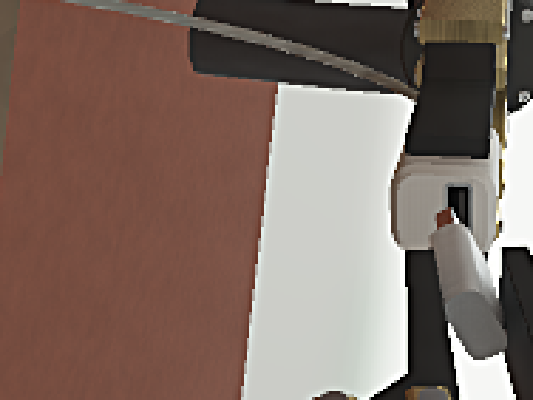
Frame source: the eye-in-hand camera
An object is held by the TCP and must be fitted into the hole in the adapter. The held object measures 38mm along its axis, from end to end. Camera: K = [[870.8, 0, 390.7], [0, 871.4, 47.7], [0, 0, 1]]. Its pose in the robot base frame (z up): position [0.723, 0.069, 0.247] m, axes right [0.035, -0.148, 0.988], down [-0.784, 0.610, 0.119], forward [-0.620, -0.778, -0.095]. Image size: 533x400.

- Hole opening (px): (458, 209)
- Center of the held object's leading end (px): (453, 230)
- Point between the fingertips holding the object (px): (466, 293)
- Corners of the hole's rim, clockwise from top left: (448, 186), (469, 187), (468, 232), (447, 231)
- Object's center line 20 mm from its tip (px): (464, 275)
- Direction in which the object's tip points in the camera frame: [-0.05, -0.29, 0.96]
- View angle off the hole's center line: 28°
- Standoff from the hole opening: 16 mm
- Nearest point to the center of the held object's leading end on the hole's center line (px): (453, 240)
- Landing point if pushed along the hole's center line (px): (458, 199)

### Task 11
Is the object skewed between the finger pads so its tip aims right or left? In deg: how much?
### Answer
0°

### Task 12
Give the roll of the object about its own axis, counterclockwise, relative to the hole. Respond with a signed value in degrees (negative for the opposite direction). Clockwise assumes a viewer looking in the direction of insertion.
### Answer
27

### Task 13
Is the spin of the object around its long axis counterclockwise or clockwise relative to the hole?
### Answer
Counterclockwise

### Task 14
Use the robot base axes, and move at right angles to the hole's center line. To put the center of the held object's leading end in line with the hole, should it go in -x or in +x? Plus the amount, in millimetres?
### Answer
3 mm -x

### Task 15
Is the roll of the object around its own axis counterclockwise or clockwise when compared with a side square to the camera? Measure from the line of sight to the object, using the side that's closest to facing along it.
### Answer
Counterclockwise

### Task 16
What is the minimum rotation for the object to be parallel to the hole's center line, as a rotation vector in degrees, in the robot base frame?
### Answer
[-10, 4, 2]

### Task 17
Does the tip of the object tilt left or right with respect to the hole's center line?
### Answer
Left

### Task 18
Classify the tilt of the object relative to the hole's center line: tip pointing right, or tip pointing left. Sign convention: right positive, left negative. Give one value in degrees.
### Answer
-11

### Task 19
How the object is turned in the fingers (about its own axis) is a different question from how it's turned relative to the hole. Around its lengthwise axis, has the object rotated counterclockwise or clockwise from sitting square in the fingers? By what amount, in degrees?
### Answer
28° counterclockwise

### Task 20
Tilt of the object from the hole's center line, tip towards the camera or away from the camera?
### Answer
Away

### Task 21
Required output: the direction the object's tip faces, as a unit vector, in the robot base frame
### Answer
[-0.37, -0.91, -0.17]

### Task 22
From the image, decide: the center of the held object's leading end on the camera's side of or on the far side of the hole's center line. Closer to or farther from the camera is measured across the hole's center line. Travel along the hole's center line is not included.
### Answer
Camera's side

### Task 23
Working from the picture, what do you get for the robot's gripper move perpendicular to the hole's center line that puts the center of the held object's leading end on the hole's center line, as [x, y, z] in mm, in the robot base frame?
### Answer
[-2.5, 0.9, 0.3]
